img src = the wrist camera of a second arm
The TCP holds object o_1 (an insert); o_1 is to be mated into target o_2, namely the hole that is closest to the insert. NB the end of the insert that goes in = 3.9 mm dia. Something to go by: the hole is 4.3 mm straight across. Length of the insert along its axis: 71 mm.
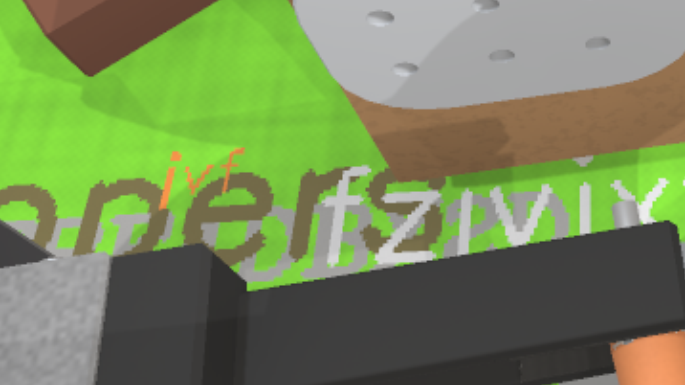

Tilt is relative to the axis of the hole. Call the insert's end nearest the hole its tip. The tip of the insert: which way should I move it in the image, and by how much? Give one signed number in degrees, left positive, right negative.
-4°
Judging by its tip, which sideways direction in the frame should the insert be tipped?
Right
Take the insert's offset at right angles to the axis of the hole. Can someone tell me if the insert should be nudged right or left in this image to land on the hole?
It should be nudged left.
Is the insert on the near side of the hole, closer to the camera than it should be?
Yes
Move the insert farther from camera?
Yes
